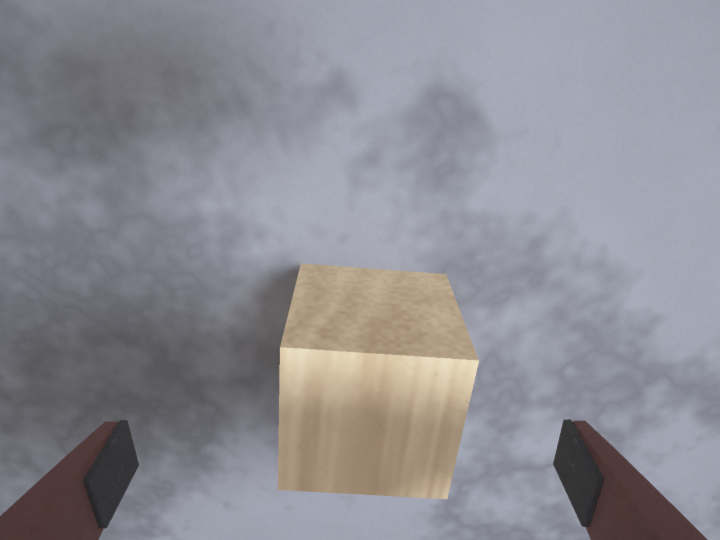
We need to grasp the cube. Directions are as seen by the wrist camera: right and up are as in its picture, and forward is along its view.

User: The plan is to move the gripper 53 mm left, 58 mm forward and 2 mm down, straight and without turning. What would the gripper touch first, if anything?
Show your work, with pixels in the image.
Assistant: Path of the gripper's tip: (346, 441) to (202, 390)
Height above the table: 59 mm to 7 mm
After 30 mm, a finger hits the cube at (464, 420).
Answer: The cube

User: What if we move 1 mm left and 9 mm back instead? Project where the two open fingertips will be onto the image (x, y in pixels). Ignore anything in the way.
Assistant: (110, 457) and (570, 456)

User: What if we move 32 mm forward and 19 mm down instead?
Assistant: (182, 468) and (515, 467)

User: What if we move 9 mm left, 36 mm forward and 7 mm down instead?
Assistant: (160, 422) and (482, 422)

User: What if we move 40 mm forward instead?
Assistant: (192, 397) and (506, 397)

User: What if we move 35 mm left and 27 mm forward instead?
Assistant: (59, 409) and (402, 408)

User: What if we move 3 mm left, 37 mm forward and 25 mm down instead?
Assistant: (178, 479) and (498, 478)

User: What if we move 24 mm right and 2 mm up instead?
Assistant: (233, 432) and (655, 431)

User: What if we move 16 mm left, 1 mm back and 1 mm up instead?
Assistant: (67, 439) and (493, 438)
